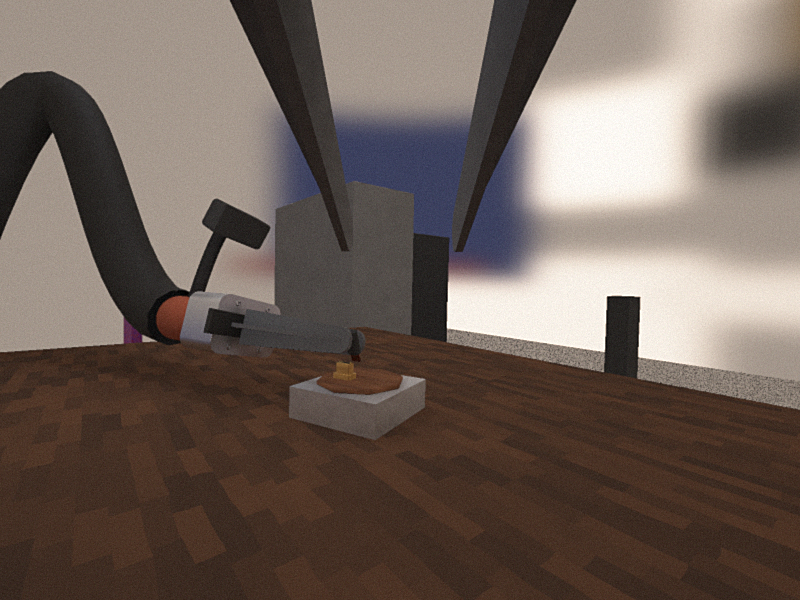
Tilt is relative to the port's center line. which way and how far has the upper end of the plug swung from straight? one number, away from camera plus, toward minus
-15°

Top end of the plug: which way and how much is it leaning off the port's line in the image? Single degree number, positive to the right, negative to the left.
-12°

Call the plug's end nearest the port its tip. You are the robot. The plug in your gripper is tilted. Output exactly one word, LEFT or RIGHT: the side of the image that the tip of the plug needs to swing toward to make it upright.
LEFT

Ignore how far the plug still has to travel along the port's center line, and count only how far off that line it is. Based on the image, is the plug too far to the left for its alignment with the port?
No

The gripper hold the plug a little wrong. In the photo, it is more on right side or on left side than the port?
Right side

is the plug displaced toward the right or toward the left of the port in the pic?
toward the right
